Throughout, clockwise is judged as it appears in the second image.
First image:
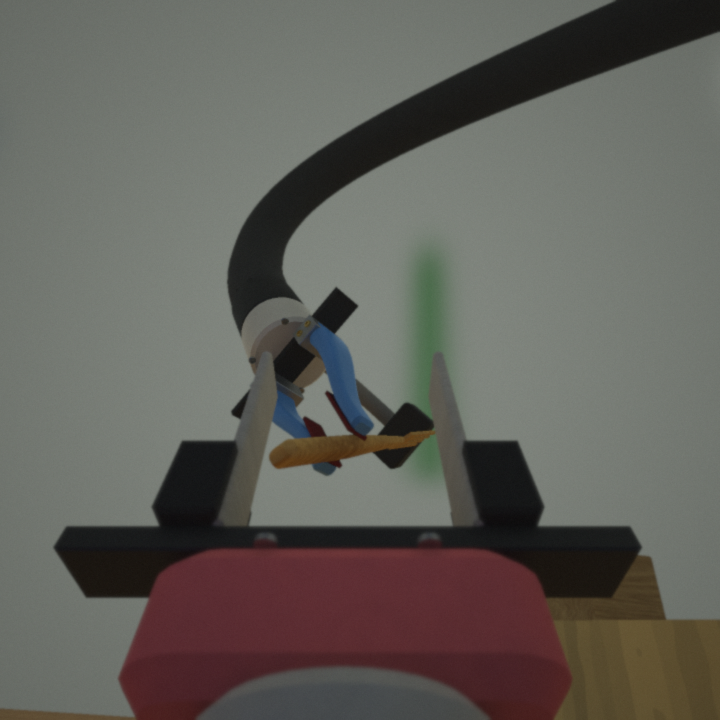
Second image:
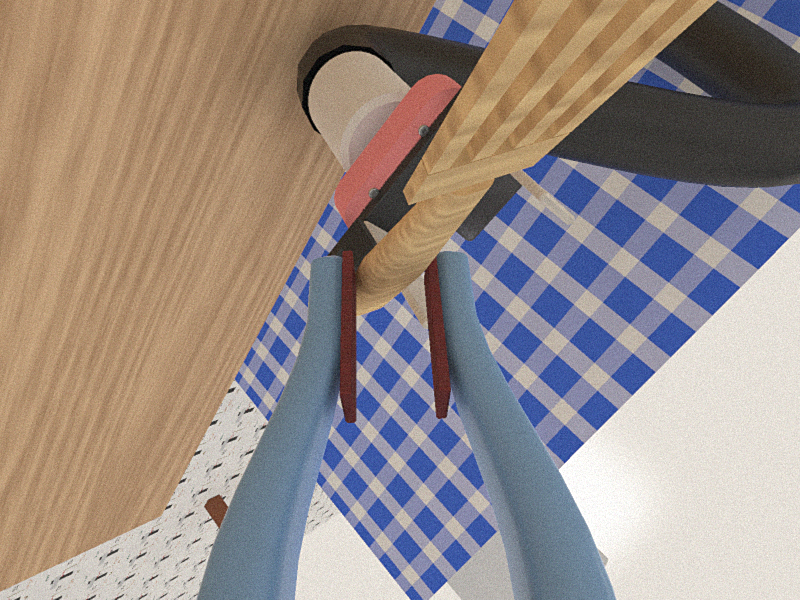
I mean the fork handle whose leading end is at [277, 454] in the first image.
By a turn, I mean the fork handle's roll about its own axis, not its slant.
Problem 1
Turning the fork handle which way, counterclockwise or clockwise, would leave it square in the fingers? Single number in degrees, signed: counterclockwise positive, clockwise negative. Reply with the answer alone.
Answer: -18.4

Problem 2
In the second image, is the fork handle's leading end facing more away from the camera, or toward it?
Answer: away
